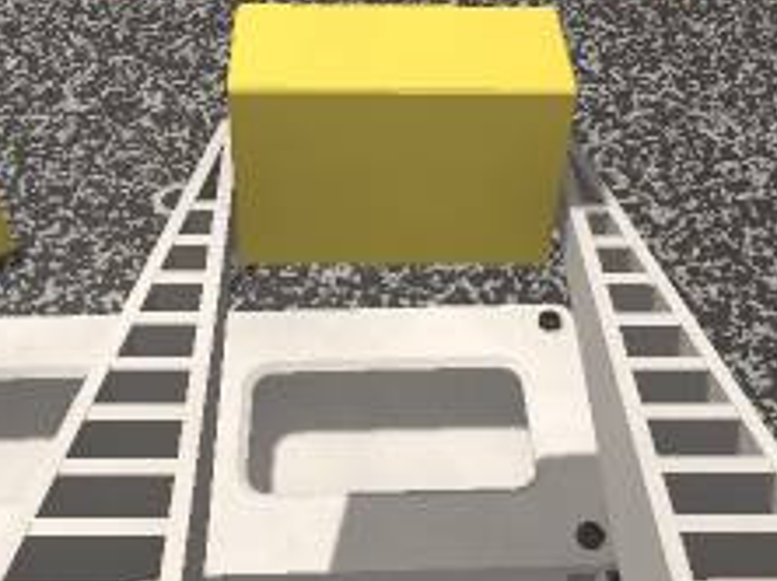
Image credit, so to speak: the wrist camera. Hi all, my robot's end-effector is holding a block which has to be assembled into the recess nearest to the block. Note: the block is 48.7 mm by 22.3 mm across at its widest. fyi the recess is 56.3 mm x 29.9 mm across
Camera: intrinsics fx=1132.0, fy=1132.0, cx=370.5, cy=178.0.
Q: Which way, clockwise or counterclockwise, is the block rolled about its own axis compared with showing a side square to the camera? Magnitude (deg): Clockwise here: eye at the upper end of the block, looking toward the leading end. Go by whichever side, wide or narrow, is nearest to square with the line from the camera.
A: 4 degrees counterclockwise

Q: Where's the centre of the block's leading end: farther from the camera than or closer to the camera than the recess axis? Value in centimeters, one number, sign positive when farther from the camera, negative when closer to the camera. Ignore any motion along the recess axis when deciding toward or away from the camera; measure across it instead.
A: -0.37

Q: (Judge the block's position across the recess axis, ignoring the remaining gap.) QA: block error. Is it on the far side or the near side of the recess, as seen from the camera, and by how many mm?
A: Near side, 3.7 mm

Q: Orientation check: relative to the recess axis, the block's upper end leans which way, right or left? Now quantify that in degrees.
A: 2 degrees right
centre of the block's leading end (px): [391, 218]
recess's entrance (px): [389, 422]
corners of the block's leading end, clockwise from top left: [250, 176], [527, 177], [544, 264], [242, 263]
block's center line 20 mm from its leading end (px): [396, 122]
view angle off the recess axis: 37 degrees
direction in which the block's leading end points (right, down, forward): [-0.03, 0.76, 0.65]
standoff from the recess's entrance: 5.90 cm
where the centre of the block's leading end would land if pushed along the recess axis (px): [391, 438]
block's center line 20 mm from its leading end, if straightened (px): [391, 122]
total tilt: 2 degrees
